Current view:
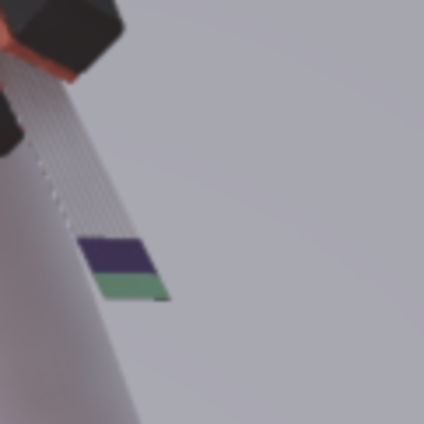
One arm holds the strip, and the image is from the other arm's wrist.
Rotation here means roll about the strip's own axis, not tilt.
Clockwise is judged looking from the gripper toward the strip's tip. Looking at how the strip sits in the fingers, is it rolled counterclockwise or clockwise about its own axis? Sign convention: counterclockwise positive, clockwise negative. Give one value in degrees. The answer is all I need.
-18
